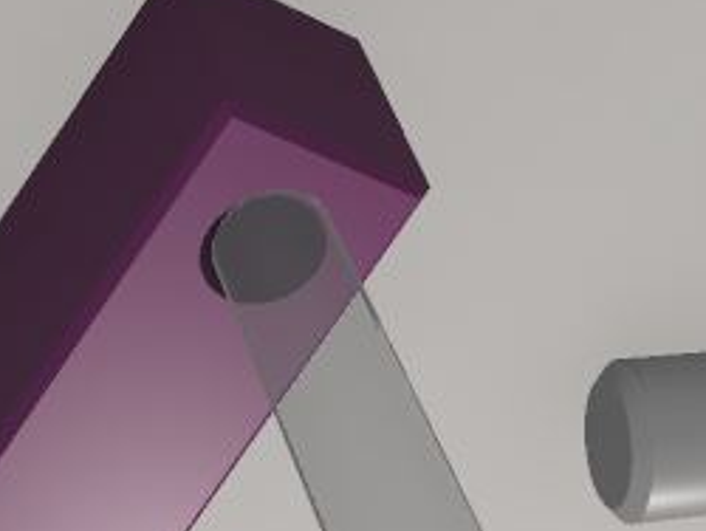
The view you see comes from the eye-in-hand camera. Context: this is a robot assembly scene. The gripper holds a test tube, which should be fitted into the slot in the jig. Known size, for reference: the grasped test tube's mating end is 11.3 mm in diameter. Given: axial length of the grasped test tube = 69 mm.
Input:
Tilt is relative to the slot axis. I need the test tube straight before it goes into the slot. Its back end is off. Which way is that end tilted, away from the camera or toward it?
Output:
Away from the camera.
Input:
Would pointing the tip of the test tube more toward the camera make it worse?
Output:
Yes
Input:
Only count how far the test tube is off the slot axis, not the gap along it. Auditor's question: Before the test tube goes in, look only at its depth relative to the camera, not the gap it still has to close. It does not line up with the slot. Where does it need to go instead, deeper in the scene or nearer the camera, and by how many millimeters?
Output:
Deeper in the scene, 5 mm
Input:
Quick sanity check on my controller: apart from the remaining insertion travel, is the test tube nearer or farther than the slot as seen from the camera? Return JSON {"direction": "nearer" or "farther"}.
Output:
{"direction": "nearer"}
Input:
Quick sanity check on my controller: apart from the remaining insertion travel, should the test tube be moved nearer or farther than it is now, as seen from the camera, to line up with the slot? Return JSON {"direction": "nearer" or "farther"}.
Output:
{"direction": "farther"}
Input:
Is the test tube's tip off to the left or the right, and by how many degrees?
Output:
The left, 3.9°
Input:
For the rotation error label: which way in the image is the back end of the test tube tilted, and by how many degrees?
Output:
Right, 3.9°
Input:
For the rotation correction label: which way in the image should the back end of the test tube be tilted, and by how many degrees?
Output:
Left, 3.9°
